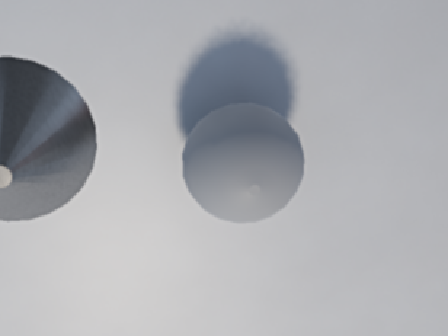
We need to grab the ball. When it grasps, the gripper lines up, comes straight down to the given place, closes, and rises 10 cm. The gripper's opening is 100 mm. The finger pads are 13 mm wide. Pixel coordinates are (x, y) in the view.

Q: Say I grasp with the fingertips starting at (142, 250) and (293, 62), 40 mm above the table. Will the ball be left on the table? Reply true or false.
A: true
